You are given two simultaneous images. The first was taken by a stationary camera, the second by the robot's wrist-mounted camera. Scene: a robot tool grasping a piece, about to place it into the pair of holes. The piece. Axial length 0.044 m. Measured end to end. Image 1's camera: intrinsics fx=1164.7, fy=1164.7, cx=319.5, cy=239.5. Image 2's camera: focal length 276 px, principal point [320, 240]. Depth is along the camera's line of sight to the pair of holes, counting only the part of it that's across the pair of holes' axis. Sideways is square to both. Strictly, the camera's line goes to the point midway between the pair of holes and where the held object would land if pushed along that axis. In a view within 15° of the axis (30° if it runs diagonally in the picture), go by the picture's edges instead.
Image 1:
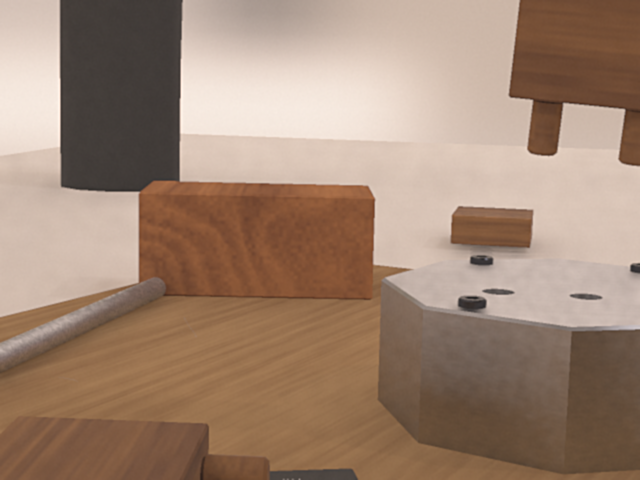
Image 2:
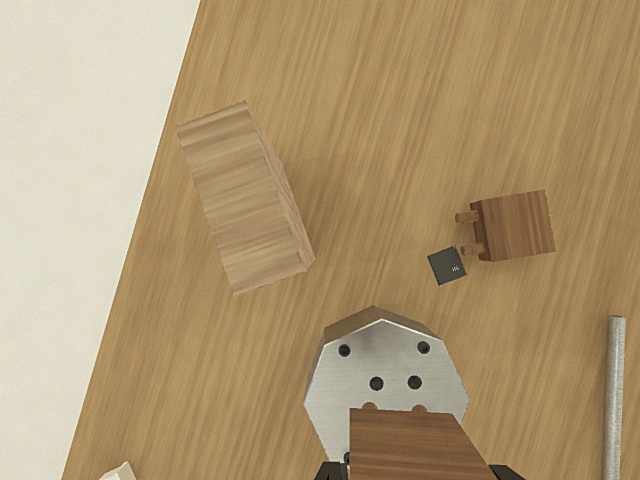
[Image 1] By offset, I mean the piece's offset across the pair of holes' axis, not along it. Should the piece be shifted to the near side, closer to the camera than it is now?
No

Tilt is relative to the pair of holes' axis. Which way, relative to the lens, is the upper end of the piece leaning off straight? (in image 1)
Toward the lens

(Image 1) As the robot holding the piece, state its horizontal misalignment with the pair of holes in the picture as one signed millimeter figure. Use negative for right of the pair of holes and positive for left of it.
-7.2 mm

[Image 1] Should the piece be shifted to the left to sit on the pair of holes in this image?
Yes

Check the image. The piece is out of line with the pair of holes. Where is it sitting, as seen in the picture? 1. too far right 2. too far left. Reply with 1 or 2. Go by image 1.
1

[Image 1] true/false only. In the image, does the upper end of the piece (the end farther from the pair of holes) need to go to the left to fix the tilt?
true
